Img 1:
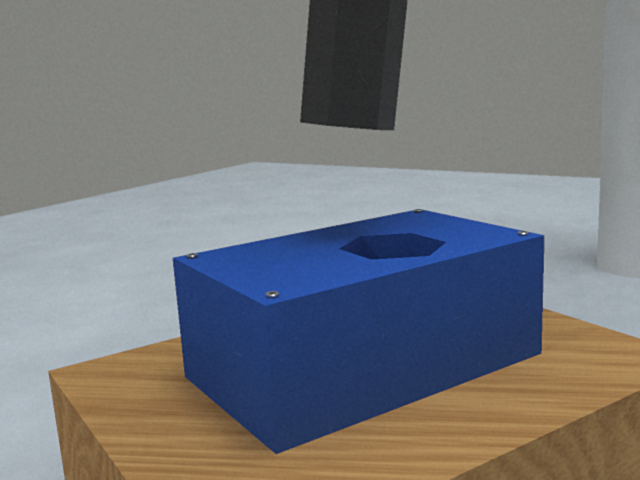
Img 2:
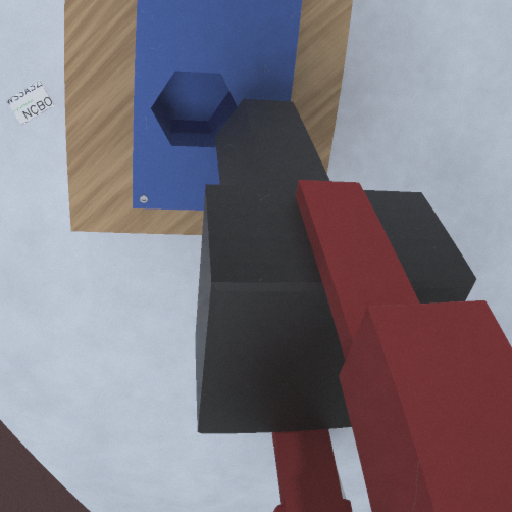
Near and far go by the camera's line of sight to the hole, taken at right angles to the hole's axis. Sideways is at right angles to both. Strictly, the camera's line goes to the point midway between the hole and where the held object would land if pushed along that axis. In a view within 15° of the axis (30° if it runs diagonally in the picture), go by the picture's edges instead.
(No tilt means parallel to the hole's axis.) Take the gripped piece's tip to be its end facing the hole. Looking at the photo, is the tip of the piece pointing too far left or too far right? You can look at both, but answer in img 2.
It's pointing too far right.

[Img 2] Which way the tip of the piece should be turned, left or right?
It should be turned to the left.

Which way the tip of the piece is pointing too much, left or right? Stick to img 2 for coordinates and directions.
It points too much to the right.

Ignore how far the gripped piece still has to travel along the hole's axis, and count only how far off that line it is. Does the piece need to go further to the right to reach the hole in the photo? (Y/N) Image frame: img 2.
N

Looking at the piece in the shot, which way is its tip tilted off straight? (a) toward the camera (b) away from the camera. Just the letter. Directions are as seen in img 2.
a
